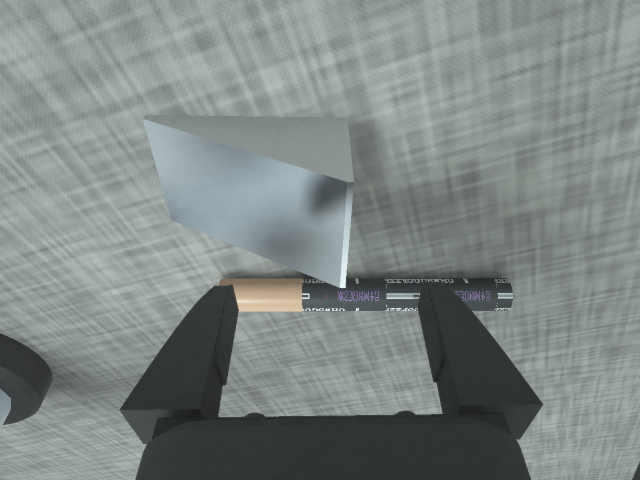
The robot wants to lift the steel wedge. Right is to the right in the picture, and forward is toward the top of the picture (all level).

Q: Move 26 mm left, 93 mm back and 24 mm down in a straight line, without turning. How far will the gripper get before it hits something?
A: All the way
